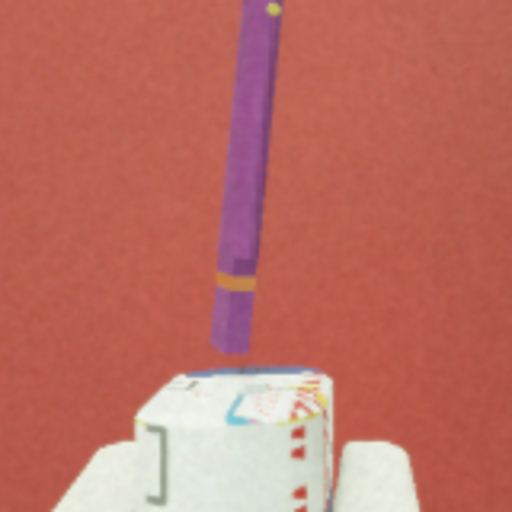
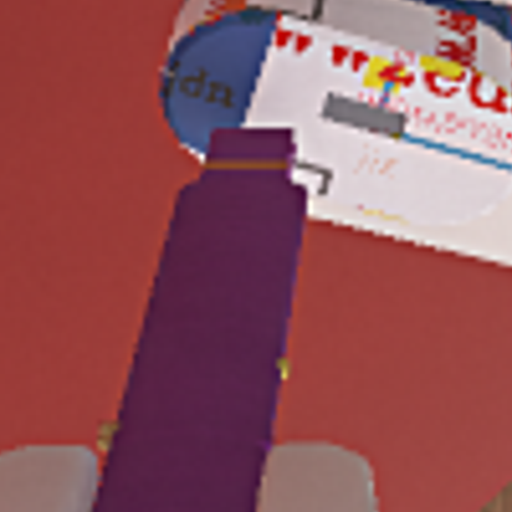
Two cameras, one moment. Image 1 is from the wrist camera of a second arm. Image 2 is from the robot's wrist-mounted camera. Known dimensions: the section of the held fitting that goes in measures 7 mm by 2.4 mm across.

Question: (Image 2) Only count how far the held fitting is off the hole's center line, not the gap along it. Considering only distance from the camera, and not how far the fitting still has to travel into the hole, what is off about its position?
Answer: It is too far from the camera

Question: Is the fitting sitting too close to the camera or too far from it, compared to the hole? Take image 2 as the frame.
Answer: Too far

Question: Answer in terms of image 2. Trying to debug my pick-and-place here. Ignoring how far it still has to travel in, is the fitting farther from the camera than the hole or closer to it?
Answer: Farther

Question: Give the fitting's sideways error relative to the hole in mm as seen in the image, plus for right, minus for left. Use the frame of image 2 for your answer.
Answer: -8.8 mm

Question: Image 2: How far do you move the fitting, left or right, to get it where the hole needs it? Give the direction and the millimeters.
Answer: 8.8 mm right

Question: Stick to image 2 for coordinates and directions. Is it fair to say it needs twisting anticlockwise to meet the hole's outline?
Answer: No

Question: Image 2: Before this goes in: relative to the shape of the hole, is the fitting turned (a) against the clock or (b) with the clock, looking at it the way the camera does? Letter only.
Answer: a

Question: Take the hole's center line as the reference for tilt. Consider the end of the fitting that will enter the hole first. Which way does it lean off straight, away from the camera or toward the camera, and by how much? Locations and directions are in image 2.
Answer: Away from the camera, 6°
